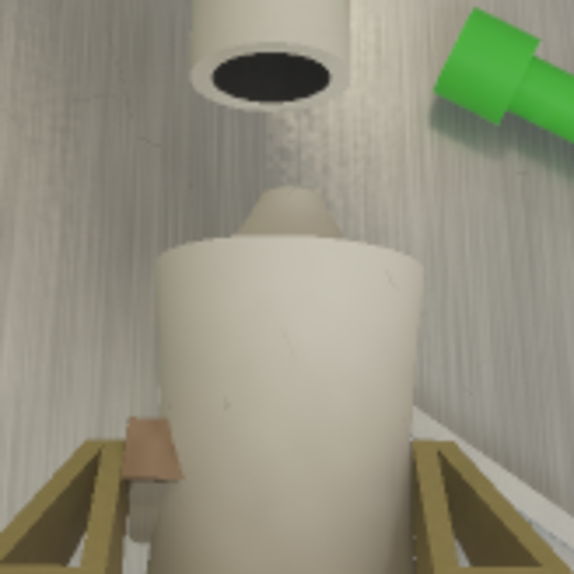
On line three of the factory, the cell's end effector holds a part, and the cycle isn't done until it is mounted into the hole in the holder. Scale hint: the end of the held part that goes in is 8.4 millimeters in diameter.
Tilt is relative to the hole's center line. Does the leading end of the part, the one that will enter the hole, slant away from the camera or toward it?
toward

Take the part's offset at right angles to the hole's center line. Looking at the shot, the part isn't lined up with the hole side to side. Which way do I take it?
Left

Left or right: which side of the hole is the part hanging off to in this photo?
right

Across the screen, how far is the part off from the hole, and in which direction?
2 mm to the right

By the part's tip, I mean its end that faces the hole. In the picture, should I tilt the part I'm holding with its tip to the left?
Yes

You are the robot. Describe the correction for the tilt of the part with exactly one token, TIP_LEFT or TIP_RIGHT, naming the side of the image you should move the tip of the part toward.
TIP_LEFT

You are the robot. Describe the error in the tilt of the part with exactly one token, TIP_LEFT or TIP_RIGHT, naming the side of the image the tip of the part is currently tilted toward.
TIP_RIGHT

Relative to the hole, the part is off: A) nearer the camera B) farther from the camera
B

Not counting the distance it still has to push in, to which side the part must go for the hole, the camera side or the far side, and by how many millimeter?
To the camera side, 4 mm.

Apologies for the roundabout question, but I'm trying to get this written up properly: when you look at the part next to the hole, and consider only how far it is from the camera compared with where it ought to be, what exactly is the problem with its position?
It's too far from the camera
